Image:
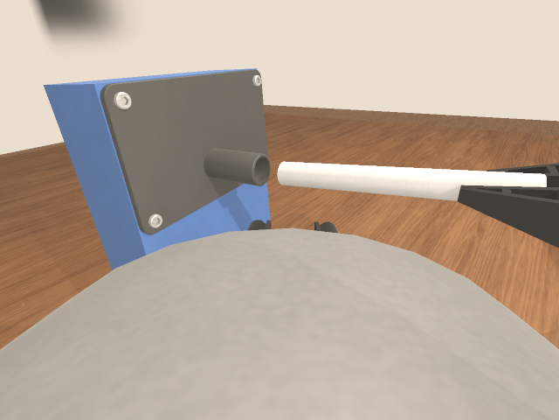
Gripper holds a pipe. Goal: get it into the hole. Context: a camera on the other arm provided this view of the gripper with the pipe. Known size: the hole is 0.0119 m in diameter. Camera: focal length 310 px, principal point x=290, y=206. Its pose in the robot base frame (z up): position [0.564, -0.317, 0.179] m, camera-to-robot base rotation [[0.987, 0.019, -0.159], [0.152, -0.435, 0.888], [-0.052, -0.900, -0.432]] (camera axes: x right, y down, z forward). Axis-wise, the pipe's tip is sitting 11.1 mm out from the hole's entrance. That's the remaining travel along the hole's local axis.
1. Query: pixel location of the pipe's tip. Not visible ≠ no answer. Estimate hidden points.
x=283, y=173
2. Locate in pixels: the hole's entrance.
x=262, y=170
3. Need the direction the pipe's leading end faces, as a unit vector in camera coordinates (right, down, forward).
[-0.86, -0.11, 0.49]
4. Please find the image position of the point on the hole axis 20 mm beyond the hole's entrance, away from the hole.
x=302, y=175
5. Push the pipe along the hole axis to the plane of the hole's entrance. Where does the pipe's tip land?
x=262, y=170
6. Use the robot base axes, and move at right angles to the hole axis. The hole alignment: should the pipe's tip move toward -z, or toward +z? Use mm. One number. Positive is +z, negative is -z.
0
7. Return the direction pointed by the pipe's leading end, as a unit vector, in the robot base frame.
[-0.93, 0.35, -0.07]
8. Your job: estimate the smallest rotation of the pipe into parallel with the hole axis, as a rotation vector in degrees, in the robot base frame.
[1, 4, 0]
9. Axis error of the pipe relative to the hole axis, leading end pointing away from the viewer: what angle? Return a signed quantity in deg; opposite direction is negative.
+1
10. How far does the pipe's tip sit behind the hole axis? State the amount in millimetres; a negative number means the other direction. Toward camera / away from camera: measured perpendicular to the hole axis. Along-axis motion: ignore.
0
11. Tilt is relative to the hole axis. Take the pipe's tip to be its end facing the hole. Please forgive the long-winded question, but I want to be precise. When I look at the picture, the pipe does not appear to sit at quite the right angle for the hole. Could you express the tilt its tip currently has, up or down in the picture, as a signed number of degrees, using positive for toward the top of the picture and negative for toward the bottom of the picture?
-4°
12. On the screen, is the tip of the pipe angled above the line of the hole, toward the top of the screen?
No
